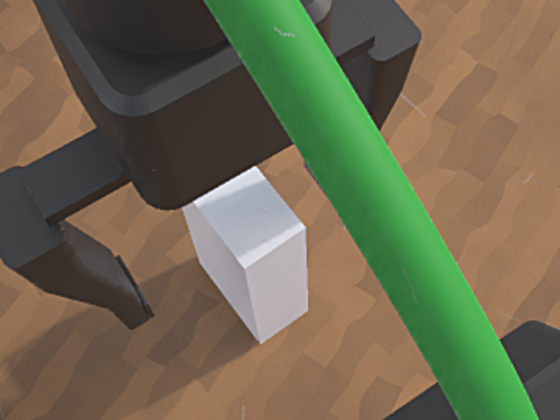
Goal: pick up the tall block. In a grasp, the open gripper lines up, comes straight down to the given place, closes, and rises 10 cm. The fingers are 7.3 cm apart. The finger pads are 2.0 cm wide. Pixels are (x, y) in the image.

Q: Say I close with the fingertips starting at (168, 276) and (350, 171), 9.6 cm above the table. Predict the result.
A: The fingers miss it, and close on air.
